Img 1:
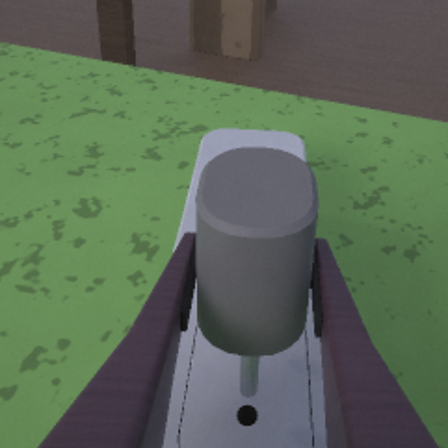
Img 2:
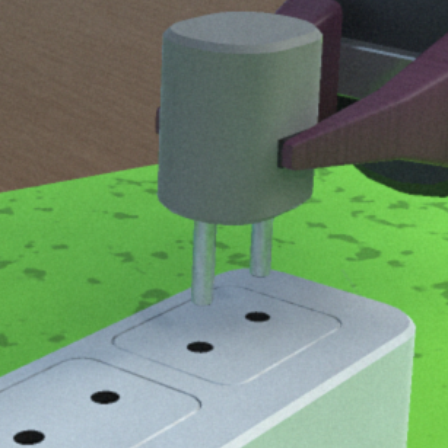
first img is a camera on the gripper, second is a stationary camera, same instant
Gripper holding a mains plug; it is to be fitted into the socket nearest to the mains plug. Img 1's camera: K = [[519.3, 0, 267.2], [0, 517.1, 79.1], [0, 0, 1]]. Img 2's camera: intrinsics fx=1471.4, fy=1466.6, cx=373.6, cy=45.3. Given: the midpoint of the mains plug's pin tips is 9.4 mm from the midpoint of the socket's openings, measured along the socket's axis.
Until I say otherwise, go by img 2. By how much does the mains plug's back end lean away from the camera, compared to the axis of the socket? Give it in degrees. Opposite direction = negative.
0
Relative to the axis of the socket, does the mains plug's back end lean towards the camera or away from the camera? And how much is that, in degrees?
0 degrees
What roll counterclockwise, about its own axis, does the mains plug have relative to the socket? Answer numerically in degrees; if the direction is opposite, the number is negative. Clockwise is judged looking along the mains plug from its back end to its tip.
0
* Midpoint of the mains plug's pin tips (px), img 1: [250, 355]
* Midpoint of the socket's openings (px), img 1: [248, 379]
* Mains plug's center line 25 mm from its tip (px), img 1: [253, 282]
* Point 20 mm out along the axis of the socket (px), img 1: [251, 325]
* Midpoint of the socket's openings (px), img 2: [229, 331]
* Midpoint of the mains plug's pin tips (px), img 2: [231, 288]
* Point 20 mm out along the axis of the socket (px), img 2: [234, 238]
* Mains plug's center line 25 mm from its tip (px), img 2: [237, 169]
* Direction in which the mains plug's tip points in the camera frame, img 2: [-0.07, 0.97, 0.23]
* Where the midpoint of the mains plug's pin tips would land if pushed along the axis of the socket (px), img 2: [229, 331]
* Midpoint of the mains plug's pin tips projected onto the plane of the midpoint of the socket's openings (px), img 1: [248, 379]
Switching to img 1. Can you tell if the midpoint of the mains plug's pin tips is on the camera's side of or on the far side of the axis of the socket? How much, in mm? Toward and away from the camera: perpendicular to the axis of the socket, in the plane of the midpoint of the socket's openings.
0.0 mm
